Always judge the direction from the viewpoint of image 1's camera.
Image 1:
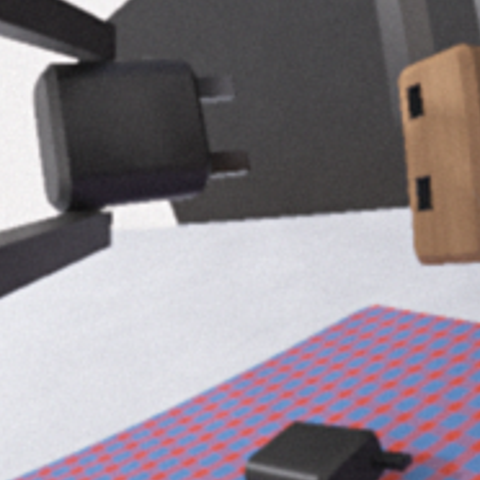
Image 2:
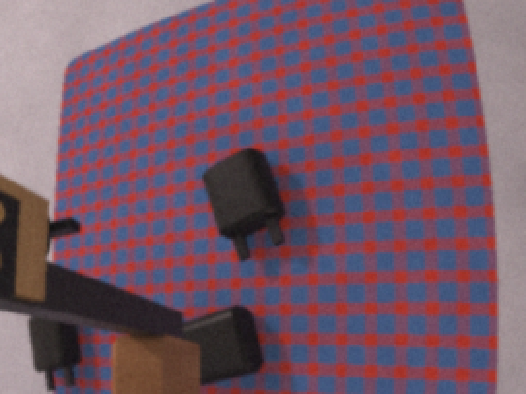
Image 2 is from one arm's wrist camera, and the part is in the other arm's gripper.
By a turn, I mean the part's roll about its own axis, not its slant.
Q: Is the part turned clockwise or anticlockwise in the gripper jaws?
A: anticlockwise
